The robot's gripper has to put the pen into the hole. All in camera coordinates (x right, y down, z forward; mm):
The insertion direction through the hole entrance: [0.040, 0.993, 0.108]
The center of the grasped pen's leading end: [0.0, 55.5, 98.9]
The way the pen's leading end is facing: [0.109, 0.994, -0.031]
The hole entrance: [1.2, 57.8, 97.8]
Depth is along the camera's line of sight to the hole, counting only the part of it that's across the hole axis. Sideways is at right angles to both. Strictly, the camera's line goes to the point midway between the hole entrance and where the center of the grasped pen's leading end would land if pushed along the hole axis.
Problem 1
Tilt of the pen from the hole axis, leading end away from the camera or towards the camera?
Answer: Towards

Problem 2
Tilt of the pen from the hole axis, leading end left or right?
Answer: Right

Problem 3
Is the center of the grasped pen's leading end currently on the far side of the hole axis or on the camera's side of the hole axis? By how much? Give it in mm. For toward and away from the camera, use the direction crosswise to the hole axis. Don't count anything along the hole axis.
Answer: 1.4 mm to the far side

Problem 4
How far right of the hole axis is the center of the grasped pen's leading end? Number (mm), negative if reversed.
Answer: -1.1
